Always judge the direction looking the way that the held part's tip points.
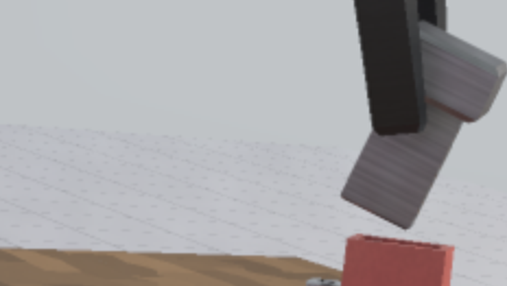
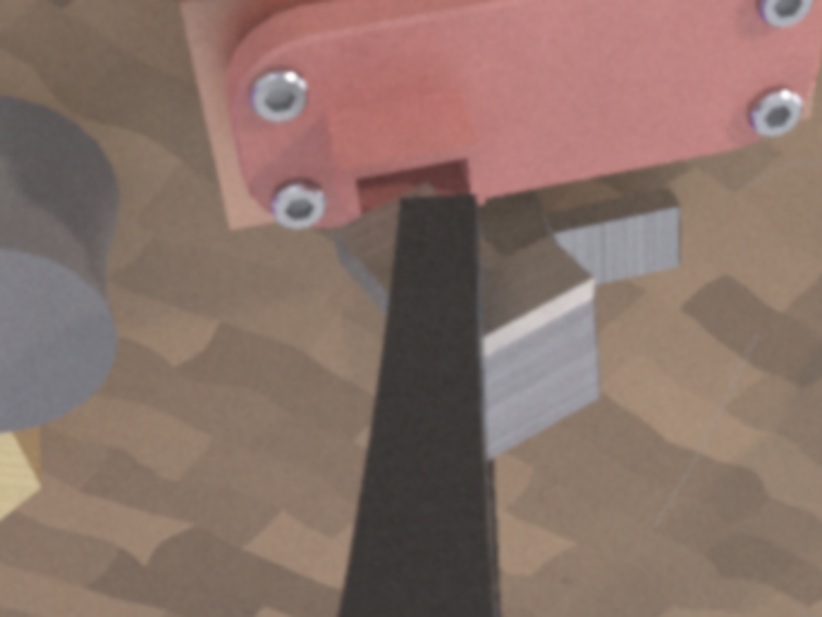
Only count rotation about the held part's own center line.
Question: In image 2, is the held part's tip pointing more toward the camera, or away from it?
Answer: Away
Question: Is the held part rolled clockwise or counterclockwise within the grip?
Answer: Counterclockwise
